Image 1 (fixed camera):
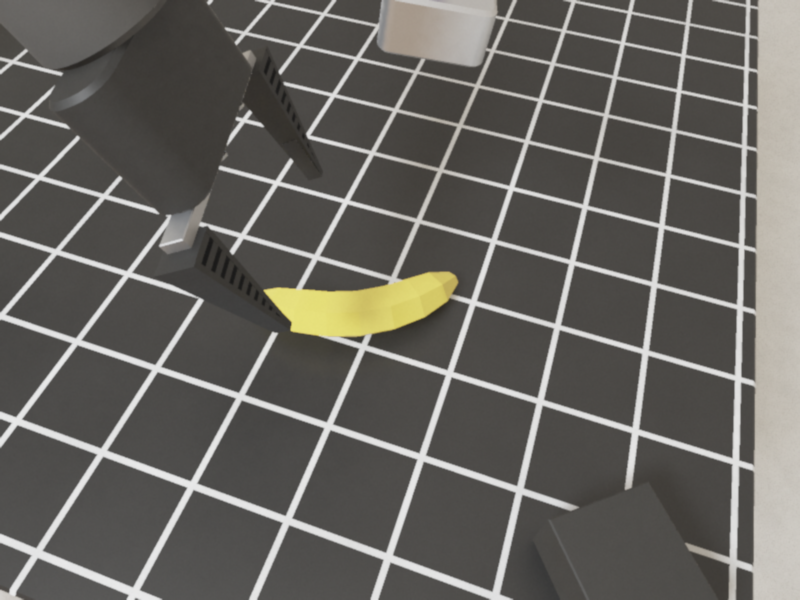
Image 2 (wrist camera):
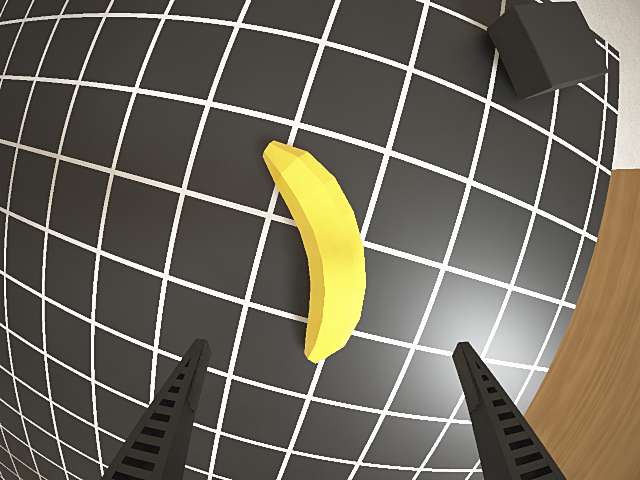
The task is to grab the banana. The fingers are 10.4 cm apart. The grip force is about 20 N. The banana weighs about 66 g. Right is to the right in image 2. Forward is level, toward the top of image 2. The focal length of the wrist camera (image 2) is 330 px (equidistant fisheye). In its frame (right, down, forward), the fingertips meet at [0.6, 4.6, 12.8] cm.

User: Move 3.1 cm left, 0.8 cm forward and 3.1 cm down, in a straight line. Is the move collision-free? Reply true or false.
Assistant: true

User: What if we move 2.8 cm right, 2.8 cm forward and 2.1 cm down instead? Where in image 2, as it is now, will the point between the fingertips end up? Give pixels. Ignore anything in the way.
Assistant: [393, 273]

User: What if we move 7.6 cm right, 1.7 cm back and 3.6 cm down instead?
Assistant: [464, 342]

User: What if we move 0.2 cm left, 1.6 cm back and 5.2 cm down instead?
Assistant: [325, 336]

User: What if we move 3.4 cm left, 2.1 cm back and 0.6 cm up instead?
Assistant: [253, 401]

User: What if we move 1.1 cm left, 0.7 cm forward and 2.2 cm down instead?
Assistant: [309, 317]

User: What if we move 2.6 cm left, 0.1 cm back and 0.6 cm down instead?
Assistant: [273, 348]

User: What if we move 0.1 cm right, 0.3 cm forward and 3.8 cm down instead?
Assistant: [332, 314]

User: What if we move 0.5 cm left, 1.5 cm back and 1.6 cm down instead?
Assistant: [321, 364]
